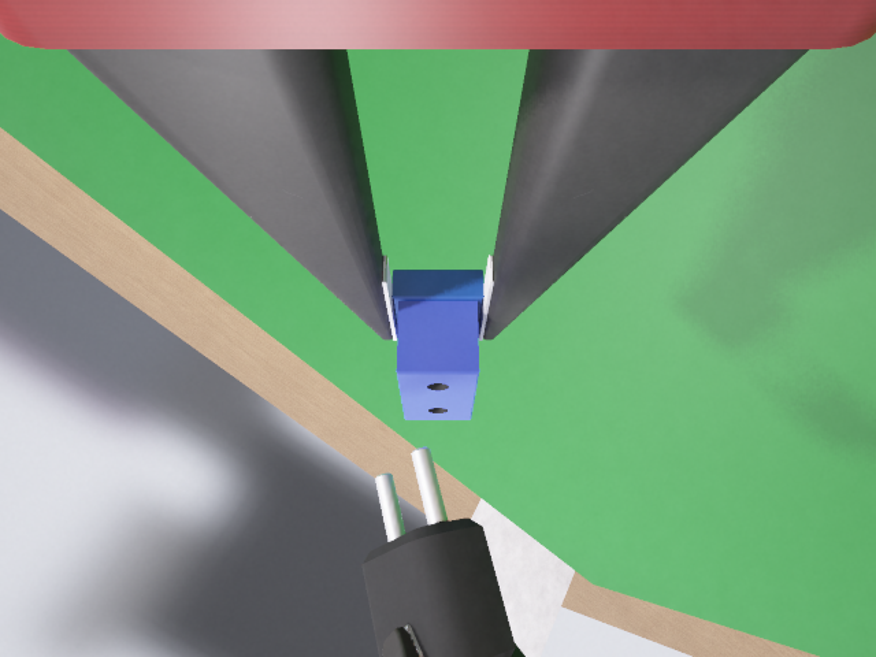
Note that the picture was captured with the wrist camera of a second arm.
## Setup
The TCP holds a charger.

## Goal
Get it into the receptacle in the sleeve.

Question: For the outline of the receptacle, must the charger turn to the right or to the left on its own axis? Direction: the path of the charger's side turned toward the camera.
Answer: left
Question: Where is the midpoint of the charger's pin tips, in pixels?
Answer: [401, 462]
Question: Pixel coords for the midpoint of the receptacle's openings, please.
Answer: [437, 399]
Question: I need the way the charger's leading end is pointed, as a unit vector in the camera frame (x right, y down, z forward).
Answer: [-0.25, -0.88, 0.40]
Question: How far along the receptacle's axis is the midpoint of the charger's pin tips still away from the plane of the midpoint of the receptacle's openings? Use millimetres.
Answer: 16.1 mm
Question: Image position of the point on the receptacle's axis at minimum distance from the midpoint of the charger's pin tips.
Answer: [437, 464]
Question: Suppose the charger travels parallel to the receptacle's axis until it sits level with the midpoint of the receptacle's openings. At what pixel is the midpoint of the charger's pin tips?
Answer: [402, 397]
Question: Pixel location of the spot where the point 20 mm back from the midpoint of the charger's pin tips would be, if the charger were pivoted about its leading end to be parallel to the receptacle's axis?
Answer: [398, 553]
